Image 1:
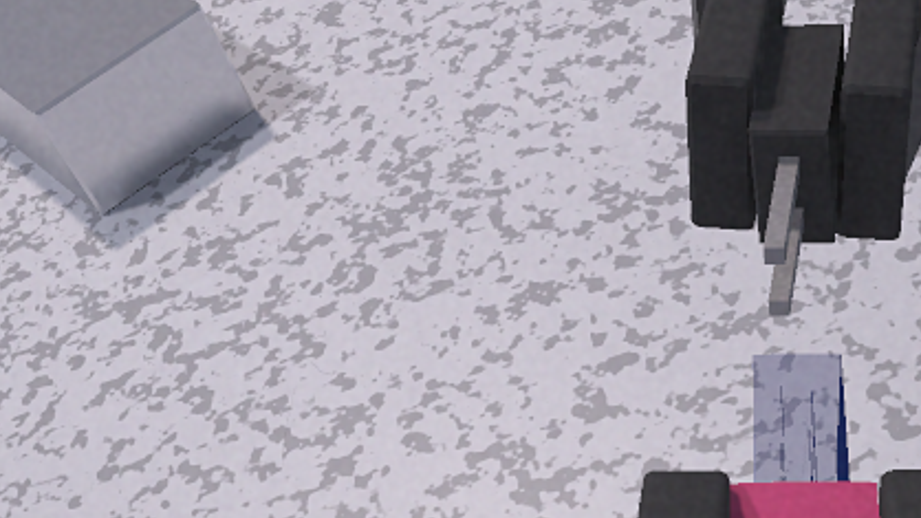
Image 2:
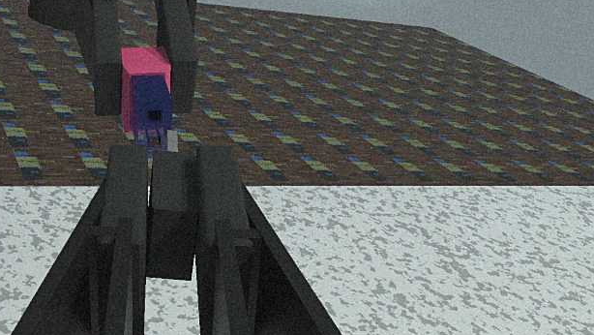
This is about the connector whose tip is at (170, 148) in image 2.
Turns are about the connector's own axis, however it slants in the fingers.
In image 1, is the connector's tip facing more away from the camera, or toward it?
toward
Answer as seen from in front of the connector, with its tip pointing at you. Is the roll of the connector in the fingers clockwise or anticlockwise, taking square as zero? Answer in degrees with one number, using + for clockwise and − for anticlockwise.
-4
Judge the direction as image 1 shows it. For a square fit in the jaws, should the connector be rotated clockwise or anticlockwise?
clockwise
